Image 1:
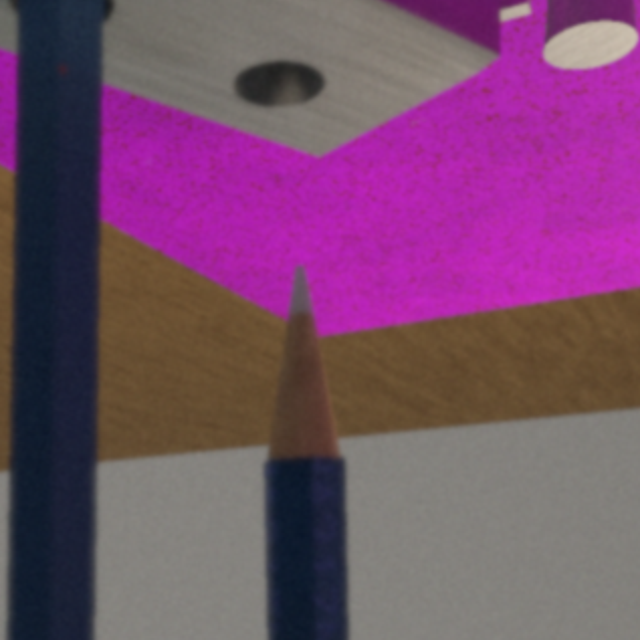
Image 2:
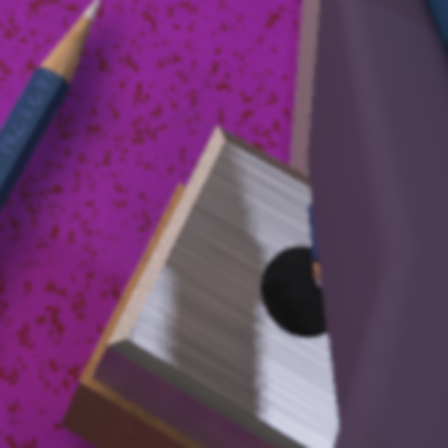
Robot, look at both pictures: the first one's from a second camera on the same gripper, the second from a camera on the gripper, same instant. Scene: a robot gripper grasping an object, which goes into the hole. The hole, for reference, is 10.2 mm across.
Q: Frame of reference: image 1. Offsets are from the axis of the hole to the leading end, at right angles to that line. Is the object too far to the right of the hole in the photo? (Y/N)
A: Y
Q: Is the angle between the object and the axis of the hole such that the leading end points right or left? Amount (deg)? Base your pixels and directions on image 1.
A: left, 1°
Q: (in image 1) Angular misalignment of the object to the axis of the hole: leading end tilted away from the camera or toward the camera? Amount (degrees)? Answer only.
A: toward, 4°
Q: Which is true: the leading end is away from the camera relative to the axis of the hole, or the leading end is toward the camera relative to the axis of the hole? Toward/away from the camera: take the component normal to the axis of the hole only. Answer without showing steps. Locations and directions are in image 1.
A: toward
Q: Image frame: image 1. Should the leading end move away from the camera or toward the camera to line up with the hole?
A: away
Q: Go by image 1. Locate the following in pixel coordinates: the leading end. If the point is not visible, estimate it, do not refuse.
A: x=300, y=266
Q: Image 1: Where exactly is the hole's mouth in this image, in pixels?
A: x=278, y=84
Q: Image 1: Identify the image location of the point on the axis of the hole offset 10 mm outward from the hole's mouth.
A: x=278, y=174
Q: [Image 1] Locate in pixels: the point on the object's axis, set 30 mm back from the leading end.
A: x=305, y=546
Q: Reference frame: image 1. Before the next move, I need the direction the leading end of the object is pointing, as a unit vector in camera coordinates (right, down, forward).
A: [-0.02, -1.00, -0.01]
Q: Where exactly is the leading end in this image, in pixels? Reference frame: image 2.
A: x=321, y=282
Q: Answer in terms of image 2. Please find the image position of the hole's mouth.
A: x=304, y=291
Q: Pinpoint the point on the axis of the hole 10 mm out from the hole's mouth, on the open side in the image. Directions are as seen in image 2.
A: x=319, y=278
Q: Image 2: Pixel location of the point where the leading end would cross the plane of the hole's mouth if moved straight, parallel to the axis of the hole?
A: x=287, y=308
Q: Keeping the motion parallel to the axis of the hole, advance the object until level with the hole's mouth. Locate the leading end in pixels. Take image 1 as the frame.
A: x=300, y=77
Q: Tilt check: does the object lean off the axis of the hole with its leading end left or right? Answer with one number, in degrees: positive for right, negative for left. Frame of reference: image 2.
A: +2
